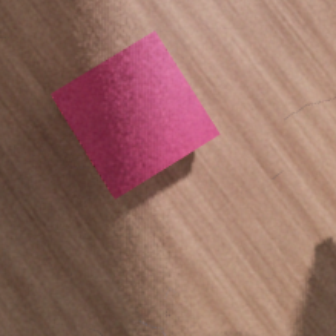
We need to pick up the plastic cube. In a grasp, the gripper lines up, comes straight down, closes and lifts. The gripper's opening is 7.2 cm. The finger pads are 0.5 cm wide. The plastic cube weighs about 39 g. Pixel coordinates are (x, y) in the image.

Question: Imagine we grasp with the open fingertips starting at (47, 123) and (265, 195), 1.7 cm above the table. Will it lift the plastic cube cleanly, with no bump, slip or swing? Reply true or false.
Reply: false
